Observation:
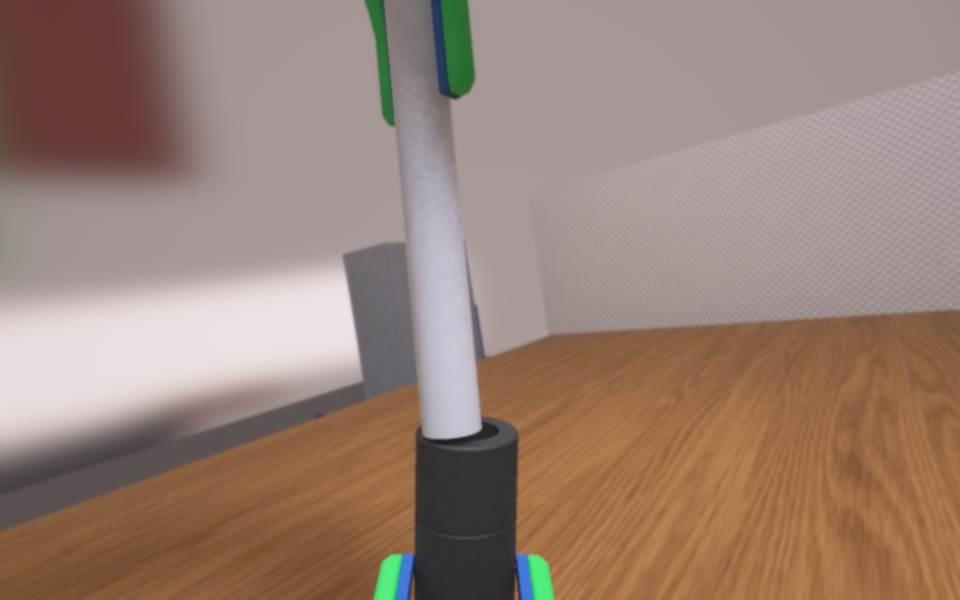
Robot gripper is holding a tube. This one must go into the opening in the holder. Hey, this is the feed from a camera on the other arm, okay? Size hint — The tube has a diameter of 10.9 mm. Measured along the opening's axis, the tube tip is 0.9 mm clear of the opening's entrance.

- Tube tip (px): (452, 430)
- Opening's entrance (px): (467, 429)
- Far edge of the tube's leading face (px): (453, 424)
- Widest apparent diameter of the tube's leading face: 59 px
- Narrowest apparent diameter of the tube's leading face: 13 px
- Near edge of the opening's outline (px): (467, 440)
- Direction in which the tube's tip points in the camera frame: [0.09, 0.99, -0.04]
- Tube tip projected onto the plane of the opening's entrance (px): (452, 435)
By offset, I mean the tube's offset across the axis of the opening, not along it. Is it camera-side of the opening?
Yes.
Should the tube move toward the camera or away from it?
away
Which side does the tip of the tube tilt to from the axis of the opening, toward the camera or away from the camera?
Toward
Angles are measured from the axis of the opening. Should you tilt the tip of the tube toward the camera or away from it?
away
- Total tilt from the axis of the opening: 8°
